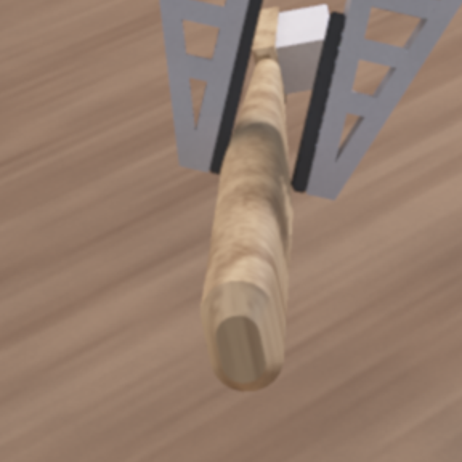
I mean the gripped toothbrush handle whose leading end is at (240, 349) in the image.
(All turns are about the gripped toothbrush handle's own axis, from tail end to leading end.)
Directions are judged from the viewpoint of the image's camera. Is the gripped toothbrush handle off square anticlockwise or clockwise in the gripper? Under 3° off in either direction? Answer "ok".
anticlockwise
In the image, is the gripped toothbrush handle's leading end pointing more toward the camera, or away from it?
toward
